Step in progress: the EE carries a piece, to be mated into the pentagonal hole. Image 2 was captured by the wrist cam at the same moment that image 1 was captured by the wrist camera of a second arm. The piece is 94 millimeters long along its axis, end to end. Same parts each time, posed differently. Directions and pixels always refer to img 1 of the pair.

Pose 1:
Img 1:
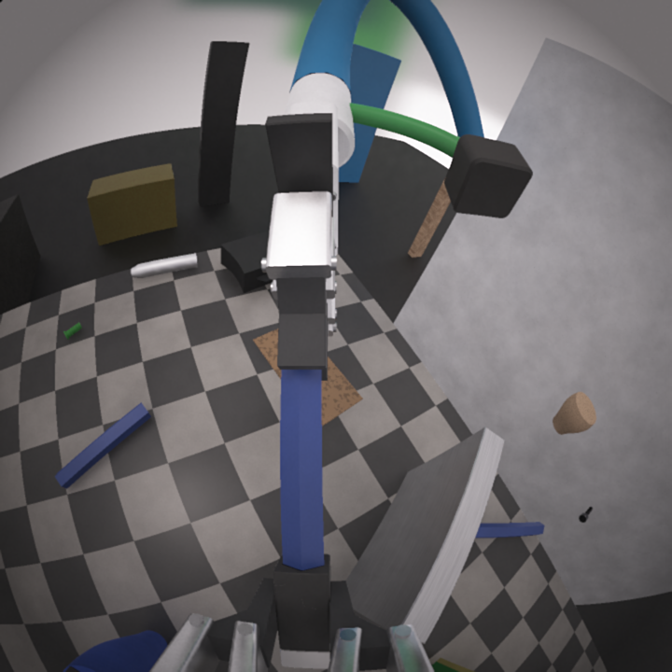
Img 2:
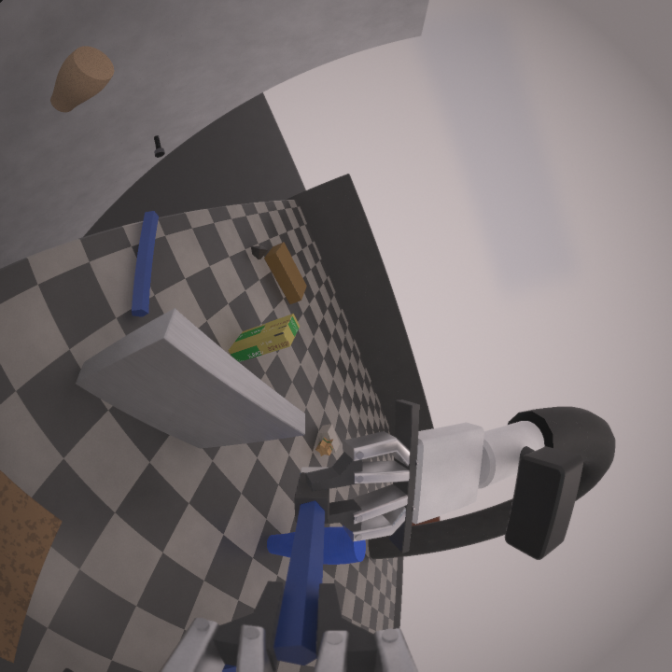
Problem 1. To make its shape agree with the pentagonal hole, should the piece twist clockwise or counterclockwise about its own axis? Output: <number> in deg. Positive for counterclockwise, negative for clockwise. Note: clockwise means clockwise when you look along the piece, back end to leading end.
0

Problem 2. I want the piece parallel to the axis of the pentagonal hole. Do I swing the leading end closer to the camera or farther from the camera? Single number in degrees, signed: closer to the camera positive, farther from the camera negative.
0

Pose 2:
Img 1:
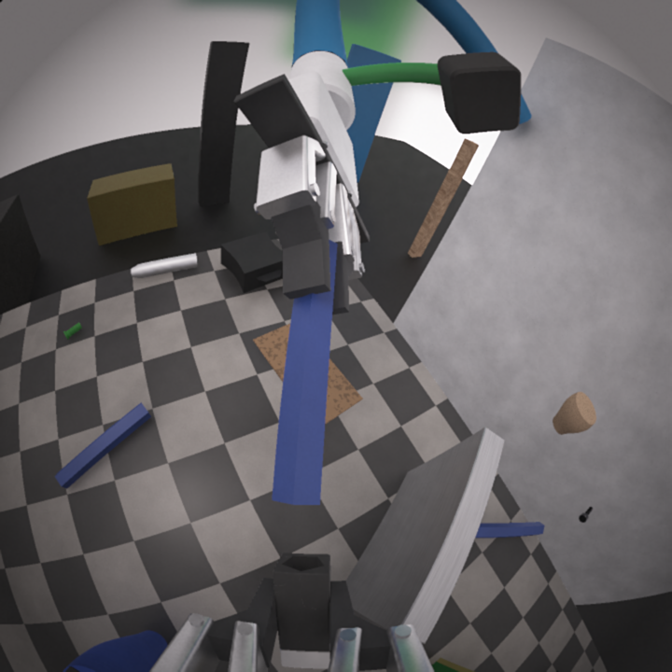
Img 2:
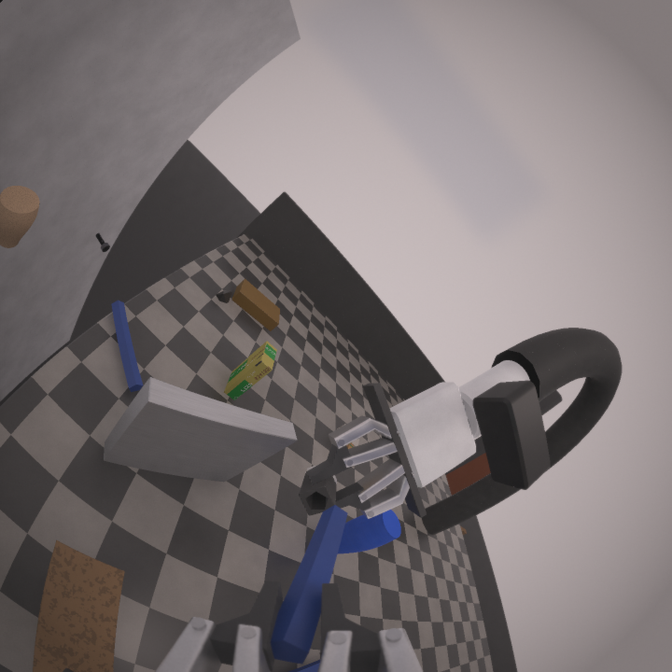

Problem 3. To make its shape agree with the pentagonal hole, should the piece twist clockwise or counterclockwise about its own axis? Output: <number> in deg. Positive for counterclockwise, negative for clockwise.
1

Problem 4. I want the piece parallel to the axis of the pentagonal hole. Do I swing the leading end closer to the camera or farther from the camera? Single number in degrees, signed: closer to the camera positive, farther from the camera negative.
-6

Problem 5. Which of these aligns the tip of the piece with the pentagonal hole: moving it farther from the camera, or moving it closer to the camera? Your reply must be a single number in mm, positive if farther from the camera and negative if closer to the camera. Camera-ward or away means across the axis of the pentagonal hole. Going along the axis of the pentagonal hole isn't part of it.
13.2
